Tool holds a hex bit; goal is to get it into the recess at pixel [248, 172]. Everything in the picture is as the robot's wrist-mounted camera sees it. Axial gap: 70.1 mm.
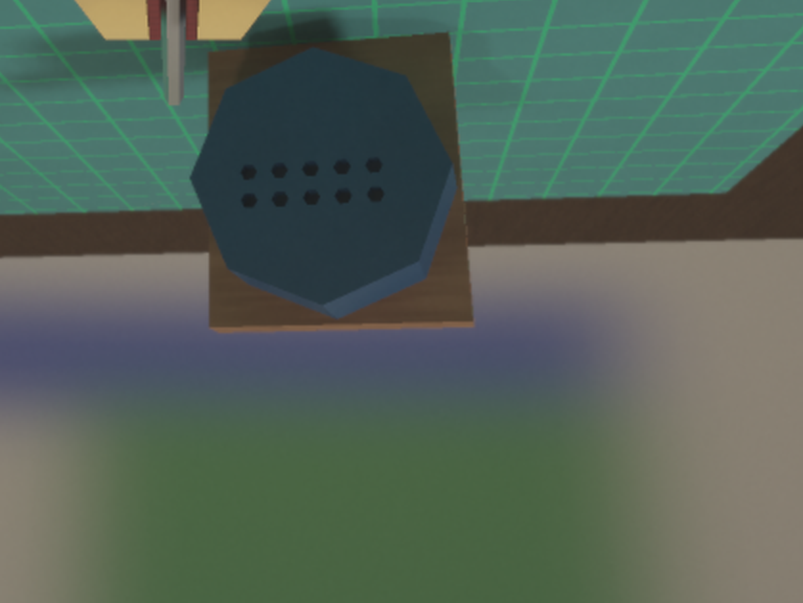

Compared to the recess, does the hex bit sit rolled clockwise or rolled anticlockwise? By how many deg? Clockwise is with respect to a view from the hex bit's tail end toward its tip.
Hard to tell from this view: somewhere between 21° clockwise and 10° anticlockwise. I'd look again from closer, or from another side.
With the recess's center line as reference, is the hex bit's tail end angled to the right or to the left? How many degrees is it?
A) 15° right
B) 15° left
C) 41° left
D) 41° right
A
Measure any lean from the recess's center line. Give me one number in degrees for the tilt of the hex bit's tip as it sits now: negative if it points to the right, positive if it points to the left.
+15°
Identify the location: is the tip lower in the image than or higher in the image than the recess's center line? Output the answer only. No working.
Lower
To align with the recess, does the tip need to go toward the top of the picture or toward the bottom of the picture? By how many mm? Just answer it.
Up, 2.7 mm
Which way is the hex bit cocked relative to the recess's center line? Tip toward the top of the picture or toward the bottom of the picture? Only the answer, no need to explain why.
Up
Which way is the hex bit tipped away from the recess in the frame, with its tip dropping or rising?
rising
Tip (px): (173, 97)
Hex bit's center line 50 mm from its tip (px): (173, 13)
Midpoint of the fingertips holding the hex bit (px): (173, 17)
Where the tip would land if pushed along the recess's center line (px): (248, 183)
